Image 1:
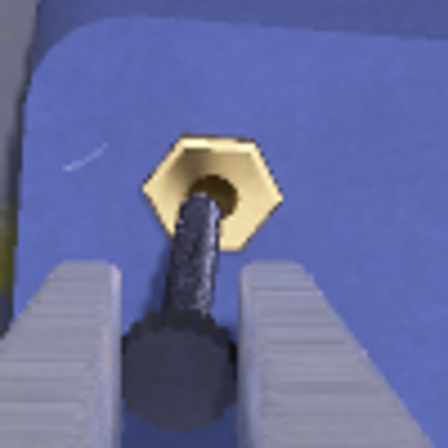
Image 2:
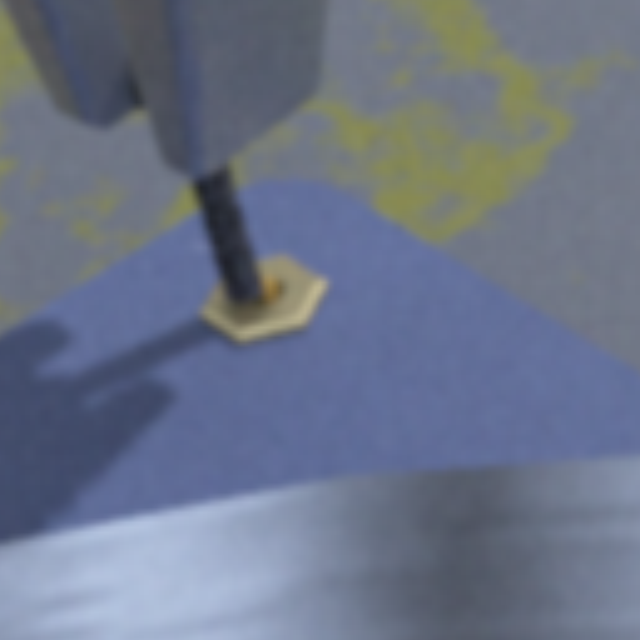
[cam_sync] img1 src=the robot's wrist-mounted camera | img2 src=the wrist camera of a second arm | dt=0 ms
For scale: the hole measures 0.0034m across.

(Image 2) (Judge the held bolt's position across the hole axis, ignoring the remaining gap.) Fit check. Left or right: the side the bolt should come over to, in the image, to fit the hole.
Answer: Right
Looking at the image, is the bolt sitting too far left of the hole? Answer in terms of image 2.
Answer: Yes
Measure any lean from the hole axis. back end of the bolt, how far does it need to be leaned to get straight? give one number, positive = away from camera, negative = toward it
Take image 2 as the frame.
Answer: -3°
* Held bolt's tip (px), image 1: [200, 213]
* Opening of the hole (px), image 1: [212, 198]
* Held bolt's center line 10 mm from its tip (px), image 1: [188, 294]
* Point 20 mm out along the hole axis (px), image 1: [216, 363]
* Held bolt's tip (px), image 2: [244, 292]
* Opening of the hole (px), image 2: [262, 292]
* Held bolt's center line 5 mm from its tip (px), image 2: [227, 234]
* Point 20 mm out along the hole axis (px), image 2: [213, 57]
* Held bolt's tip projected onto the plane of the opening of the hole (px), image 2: [245, 295]
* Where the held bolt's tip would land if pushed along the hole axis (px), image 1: [200, 211]
